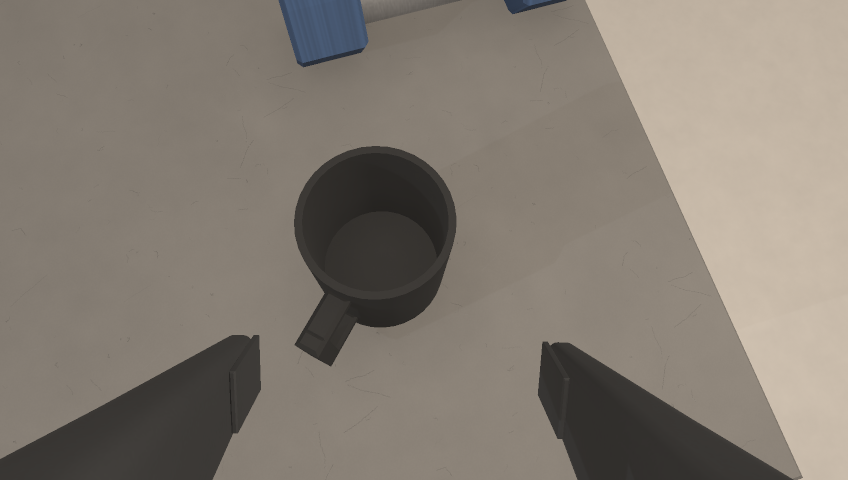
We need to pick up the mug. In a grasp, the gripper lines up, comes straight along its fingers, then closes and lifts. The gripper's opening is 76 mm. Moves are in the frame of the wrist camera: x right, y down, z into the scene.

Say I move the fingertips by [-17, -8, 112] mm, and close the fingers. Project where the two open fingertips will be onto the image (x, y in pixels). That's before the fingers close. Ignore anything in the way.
[293, 293] and [455, 297]

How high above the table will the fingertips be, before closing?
58 mm

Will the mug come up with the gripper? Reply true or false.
true

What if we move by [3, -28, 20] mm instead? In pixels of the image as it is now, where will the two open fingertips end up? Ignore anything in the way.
[289, 254] and [536, 261]

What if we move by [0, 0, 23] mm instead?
[281, 346] and [524, 351]

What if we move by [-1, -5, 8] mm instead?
[265, 339] and [530, 345]

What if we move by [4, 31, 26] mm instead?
[297, 444] and [537, 448]

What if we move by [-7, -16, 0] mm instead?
[233, 303] and [512, 310]

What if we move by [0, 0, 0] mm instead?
[260, 361] and [539, 367]

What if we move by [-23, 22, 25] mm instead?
[210, 413] and [451, 418]

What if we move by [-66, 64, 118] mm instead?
[193, 443] and [353, 446]
